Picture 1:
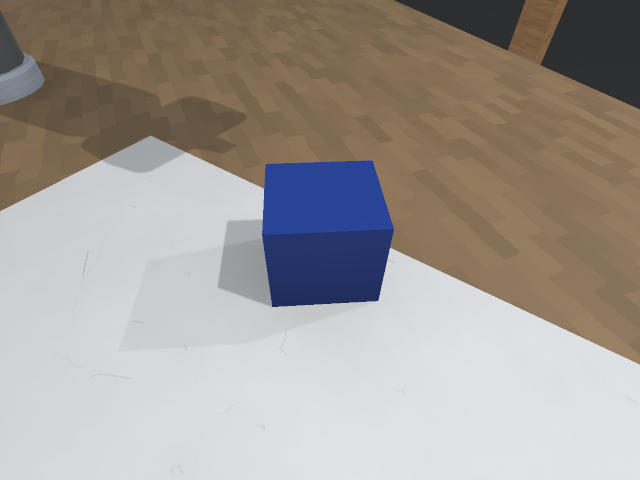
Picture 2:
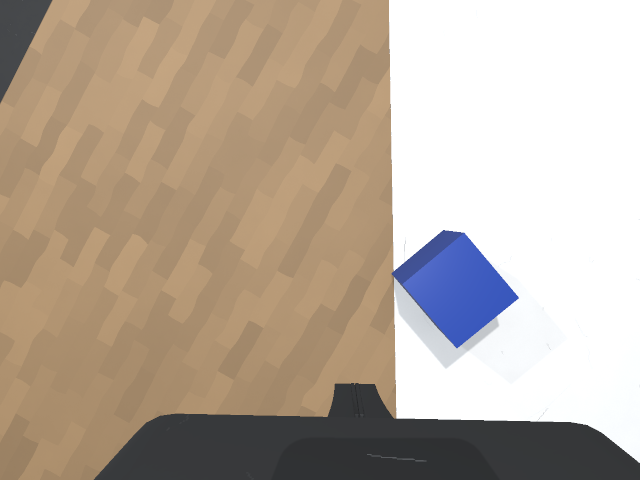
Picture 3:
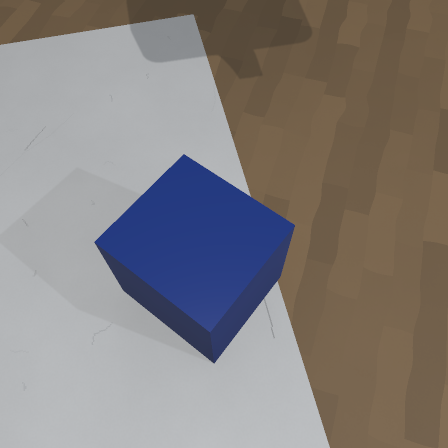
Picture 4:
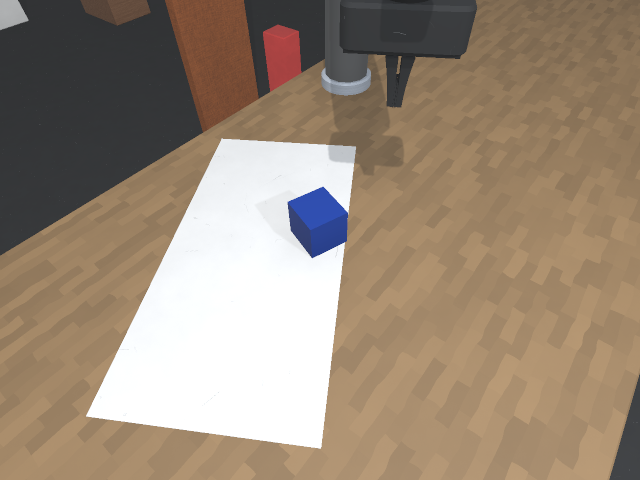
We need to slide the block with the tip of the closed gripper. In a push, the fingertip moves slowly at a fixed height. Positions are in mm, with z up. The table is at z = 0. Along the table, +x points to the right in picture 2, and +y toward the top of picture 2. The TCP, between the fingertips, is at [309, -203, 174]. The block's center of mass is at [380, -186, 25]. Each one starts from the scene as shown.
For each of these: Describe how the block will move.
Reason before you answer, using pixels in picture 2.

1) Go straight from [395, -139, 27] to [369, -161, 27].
Center of mass: [449, 284]
Path: [474, 214] to [434, 248]
Looking along the push, its line passes 26 mm right of the center of mass.
Pushing on the right turns it counterclockwise.
Answer: It slides, and turns counterclockwise by about 35° (seen from above).

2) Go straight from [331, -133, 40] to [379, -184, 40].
Center of mass: [449, 284]
Path: [379, 204] to [455, 286]
Looking along the push, its line passes 1 mm left of the center of mass.
That leaves almost no lever to turn it.
Answer: It slides along with almost no turn.

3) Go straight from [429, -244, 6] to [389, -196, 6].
Center of mass: [449, 284]
Path: [510, 361] to [454, 295]
The line of the push goes through the center of mass.
That leaves almost no lever to turn it.
Answer: It slides along with almost no turn.
